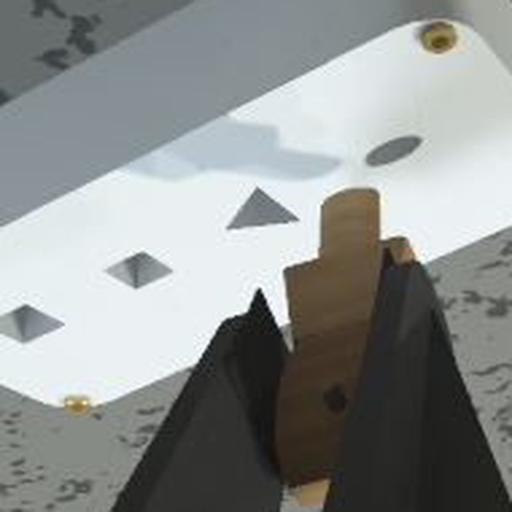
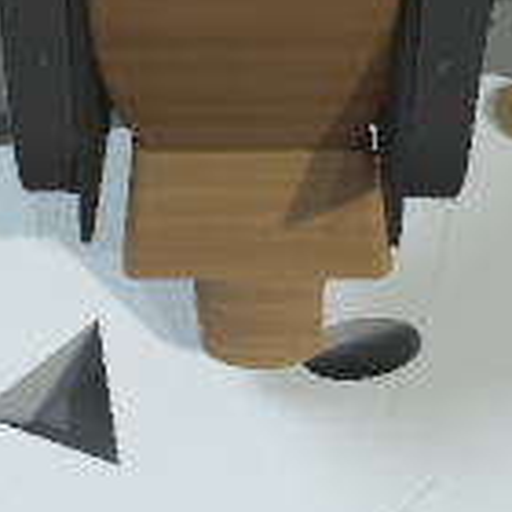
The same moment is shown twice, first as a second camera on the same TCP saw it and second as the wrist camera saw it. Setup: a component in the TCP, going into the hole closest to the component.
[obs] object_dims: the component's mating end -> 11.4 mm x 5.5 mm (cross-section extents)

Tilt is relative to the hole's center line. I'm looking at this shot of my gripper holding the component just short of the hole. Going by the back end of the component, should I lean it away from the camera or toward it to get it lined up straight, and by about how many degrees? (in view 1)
Away from the camera, 13°
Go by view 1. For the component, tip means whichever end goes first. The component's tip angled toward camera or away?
away
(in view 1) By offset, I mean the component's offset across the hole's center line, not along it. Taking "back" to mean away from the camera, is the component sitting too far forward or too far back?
too far back
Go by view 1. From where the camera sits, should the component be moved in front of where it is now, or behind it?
in front
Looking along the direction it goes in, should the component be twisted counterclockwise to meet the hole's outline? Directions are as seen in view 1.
Yes.
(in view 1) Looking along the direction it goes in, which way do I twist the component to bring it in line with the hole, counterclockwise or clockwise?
Twist it 11° counterclockwise.
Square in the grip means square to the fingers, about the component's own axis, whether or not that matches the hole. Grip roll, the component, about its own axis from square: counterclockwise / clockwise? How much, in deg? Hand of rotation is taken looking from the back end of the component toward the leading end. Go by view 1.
0°
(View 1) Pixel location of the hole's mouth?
[392, 151]
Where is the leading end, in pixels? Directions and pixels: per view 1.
[350, 199]
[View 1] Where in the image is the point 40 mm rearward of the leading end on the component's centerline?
[347, 374]
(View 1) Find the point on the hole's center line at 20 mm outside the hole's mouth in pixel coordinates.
[409, 241]
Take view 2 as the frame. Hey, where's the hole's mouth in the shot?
[361, 348]
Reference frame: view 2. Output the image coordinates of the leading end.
[262, 344]
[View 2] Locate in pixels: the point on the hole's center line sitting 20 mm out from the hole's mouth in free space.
[379, 281]
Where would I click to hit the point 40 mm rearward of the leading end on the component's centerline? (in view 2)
[247, 59]
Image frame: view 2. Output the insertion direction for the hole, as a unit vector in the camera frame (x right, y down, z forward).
[-0.01, 0.36, 0.93]
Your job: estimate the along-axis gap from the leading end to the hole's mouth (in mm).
6.3 mm
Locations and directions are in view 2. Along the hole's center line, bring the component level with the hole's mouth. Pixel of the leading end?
[260, 363]
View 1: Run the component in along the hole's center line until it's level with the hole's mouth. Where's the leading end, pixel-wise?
[346, 172]
